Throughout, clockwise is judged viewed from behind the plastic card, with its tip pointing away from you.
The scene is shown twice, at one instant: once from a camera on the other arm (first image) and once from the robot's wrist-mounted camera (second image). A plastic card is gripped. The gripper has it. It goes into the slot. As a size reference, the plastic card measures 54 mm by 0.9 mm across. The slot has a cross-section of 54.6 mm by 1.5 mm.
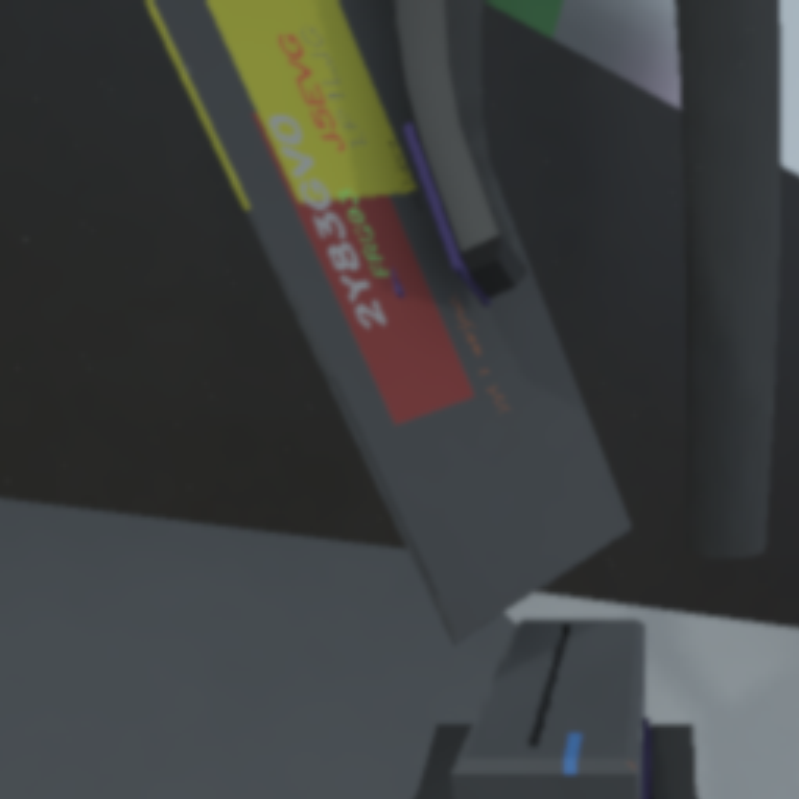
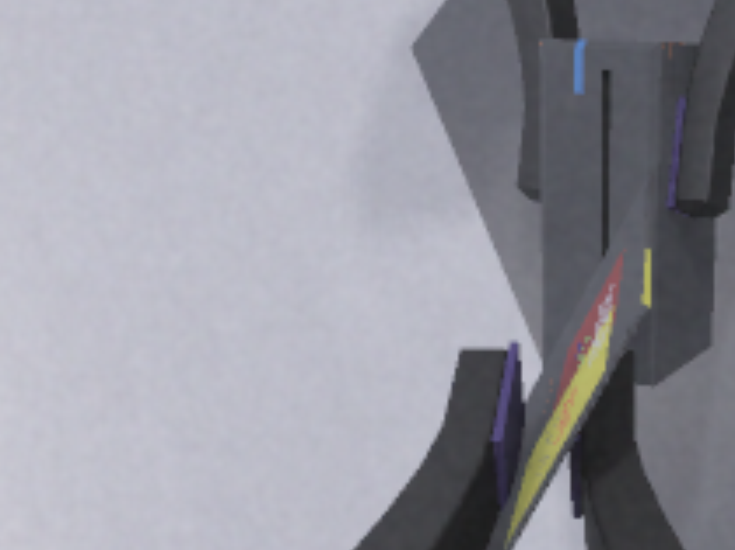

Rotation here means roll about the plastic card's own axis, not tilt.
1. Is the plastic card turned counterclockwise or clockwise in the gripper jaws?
clockwise

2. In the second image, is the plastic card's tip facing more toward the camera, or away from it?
away
